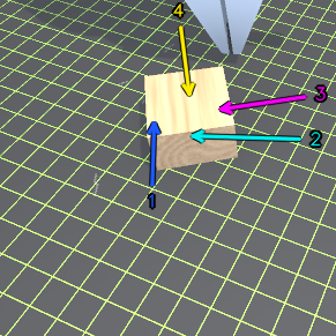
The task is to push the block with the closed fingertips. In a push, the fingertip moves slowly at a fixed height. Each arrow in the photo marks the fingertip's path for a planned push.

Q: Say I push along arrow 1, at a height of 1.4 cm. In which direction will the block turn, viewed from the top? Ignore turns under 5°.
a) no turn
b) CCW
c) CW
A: c

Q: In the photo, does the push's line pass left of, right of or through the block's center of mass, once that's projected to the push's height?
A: Left of it

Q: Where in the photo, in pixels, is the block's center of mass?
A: (191, 116)

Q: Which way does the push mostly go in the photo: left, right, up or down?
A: up

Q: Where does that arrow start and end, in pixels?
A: From (152, 184) to (154, 123)
